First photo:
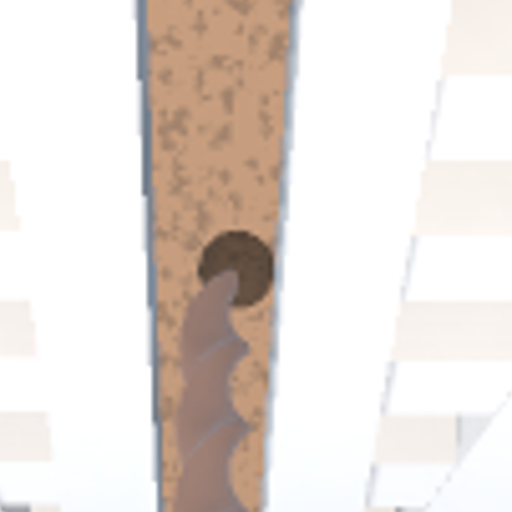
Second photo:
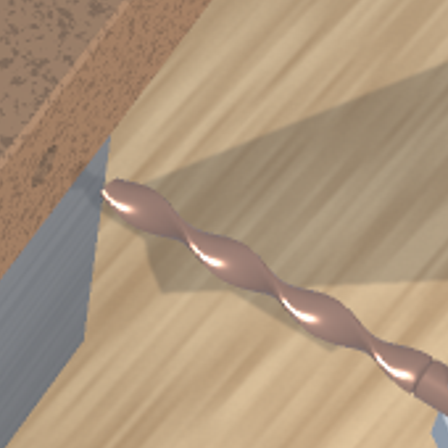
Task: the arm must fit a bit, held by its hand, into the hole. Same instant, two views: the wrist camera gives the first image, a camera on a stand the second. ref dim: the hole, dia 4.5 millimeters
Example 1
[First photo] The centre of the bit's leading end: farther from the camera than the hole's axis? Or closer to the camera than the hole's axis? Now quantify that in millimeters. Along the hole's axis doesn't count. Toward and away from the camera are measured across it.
Closer, 0.5 mm

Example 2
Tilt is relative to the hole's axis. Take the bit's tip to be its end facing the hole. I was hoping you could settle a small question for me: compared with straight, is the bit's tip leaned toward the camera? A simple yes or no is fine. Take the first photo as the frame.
Yes

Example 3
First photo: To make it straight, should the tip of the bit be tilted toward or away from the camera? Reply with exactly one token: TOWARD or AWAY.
AWAY

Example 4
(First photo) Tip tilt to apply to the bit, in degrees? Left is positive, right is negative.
-3°

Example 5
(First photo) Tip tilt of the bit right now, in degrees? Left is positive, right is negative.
+3°

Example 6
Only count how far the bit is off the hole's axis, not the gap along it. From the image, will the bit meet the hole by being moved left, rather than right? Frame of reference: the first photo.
No

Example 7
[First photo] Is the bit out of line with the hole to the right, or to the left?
left
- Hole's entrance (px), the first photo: (236, 269)
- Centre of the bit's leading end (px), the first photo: (214, 298)
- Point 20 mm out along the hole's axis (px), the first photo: (218, 406)
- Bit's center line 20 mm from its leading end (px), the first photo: (212, 460)
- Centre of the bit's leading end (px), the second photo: (109, 187)
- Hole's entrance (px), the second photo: (44, 166)
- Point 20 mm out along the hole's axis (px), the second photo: (235, 266)
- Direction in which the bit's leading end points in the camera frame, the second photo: [-0.80, -0.51, 0.31]
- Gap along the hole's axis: 6.5 mm
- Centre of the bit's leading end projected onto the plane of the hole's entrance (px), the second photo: (48, 155)
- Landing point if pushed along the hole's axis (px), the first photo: (221, 258)
